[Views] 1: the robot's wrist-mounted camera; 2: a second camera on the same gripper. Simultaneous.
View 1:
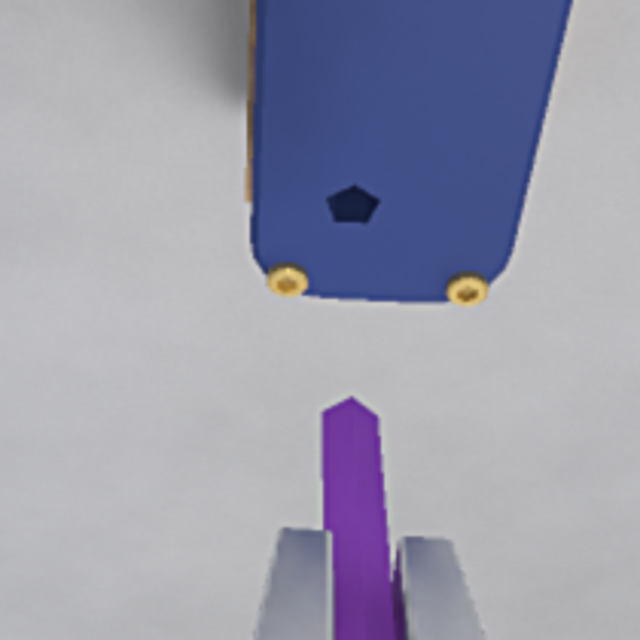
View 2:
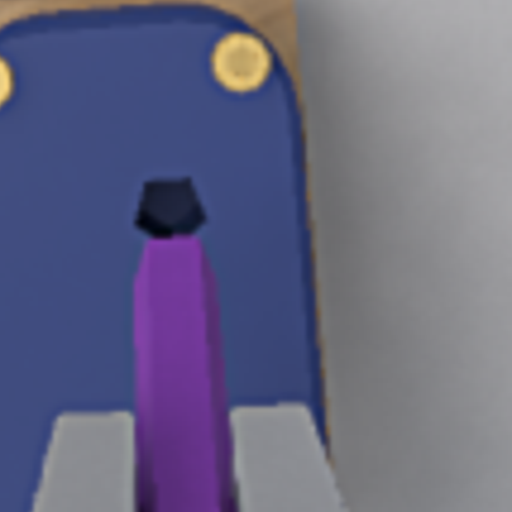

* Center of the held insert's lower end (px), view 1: [348, 421]
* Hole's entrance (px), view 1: [352, 205]
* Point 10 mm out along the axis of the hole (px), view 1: [351, 260]
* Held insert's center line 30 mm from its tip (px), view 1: [356, 581]
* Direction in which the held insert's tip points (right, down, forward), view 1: [0.05, -0.55, 0.83]
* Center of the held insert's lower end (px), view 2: [174, 269]
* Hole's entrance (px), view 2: [169, 211]
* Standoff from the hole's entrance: 0.036 m
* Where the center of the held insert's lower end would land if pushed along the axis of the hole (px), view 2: [169, 211]
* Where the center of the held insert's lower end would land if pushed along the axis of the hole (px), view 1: [352, 205]

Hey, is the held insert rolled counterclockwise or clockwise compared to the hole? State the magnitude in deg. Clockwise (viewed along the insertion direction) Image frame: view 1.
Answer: Clockwise, 2°

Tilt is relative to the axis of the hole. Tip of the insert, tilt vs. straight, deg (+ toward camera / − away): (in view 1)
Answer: -20°
